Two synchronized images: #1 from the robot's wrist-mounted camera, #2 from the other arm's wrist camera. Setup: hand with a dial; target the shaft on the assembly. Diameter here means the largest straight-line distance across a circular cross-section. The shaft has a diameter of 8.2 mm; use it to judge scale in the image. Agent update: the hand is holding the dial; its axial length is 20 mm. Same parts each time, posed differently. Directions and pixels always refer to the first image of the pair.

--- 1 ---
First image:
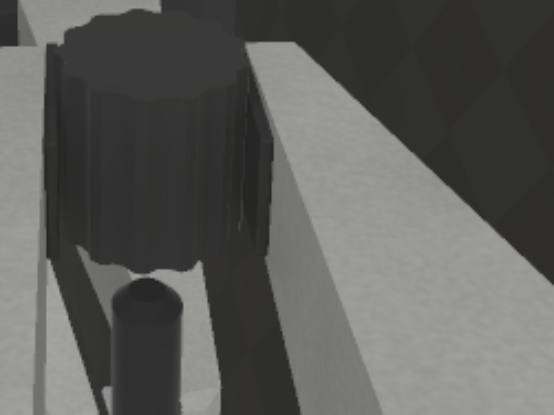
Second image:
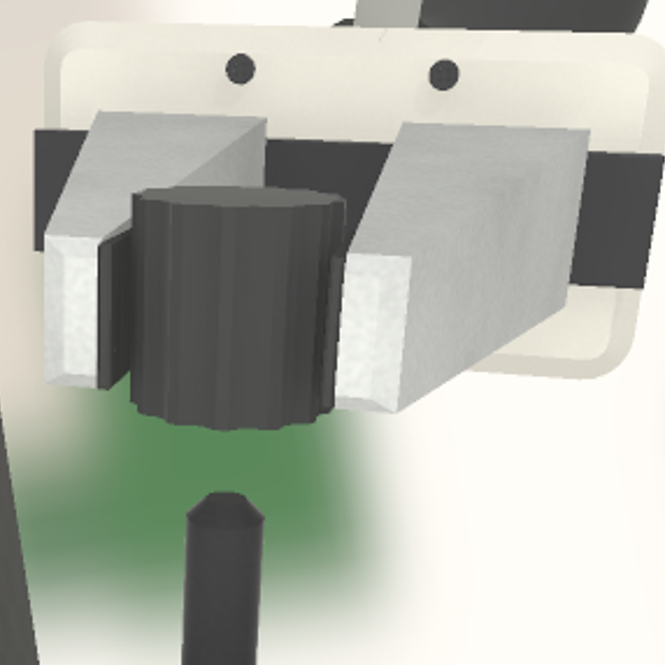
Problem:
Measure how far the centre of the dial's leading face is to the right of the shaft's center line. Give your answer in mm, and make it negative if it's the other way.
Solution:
0.0
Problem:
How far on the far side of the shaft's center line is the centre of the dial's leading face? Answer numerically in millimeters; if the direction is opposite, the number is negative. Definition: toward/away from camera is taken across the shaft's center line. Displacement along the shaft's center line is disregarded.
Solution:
-0.1
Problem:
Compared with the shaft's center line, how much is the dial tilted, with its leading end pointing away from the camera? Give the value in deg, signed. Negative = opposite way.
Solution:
0
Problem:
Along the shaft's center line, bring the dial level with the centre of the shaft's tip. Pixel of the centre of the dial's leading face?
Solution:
(147, 289)
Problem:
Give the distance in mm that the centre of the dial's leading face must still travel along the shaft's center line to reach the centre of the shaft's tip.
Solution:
10.2 mm

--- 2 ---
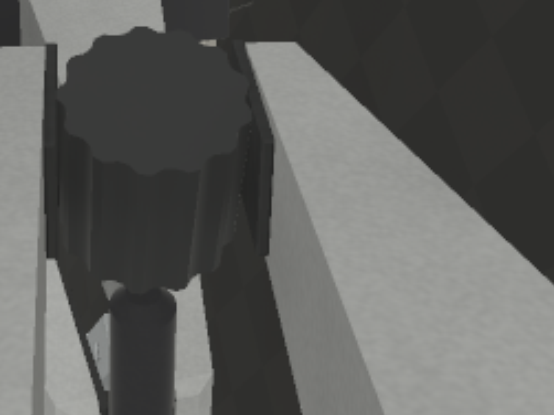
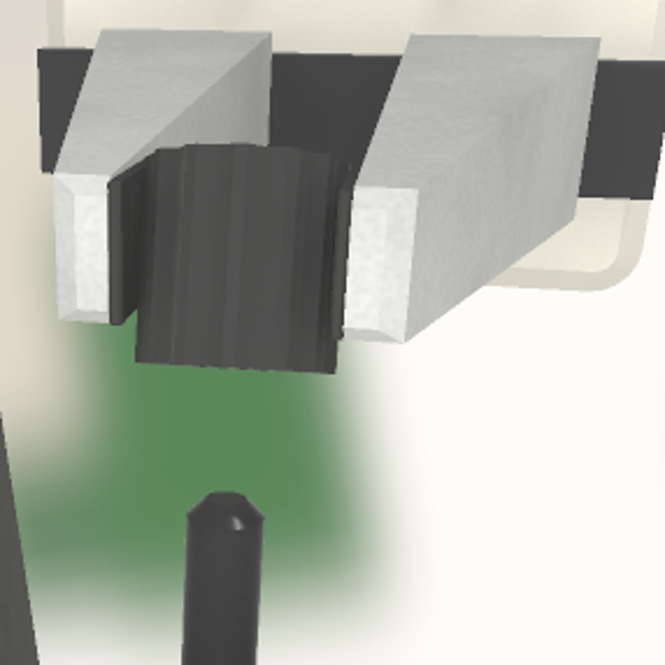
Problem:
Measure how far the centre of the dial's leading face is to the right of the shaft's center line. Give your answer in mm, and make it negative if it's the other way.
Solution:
0.1
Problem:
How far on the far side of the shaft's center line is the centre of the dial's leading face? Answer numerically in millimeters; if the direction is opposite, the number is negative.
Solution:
-1.7
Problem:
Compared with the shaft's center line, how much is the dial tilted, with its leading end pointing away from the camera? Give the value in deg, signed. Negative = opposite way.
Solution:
14
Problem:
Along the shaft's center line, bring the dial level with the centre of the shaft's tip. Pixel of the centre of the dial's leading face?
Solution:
(144, 303)
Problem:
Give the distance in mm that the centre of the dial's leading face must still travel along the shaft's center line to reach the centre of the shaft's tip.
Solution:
13.4 mm

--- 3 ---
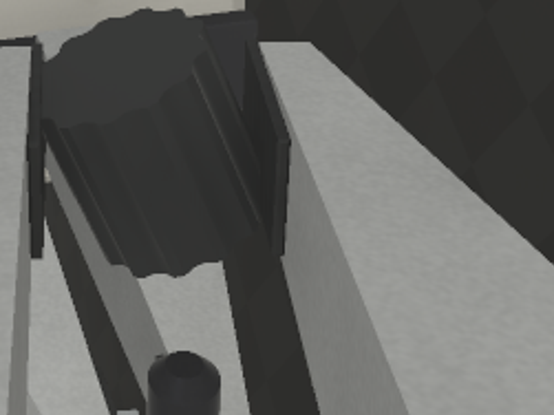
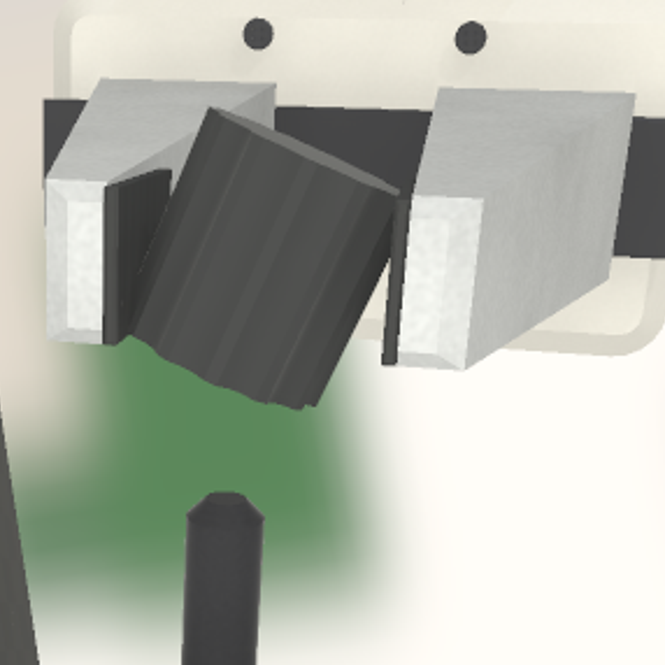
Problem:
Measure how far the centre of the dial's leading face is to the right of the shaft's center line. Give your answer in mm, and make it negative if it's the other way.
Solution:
-0.5
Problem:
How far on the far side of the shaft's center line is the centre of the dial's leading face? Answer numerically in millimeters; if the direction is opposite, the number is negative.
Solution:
6.0
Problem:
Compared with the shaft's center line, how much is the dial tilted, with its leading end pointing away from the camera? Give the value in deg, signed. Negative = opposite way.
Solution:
5
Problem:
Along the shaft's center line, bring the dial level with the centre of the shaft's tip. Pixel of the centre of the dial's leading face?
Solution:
(181, 326)
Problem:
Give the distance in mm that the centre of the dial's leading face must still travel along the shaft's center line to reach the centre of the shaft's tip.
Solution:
16.1 mm
